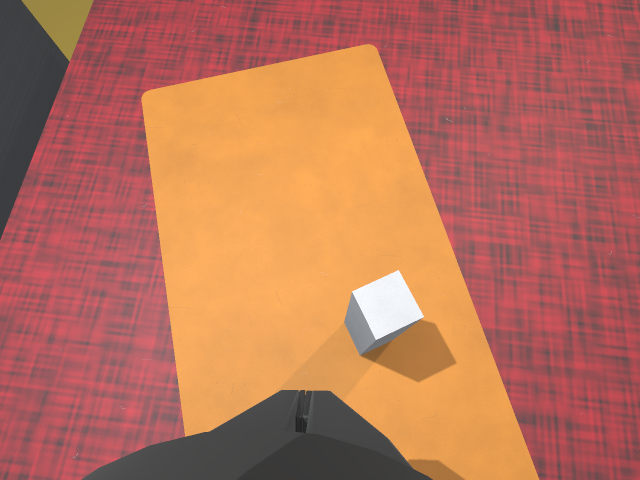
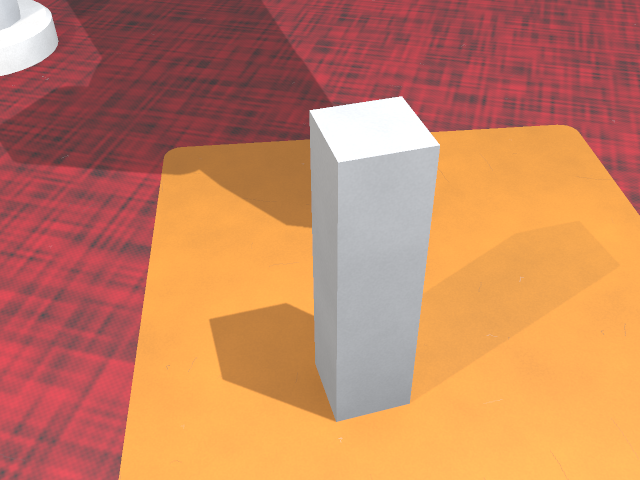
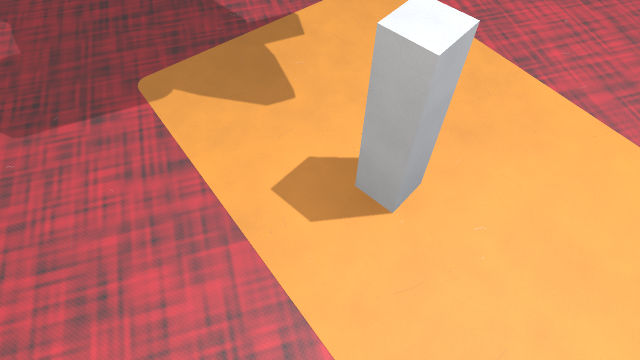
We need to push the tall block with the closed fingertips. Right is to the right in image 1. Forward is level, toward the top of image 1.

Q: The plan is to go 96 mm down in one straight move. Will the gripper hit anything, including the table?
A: No
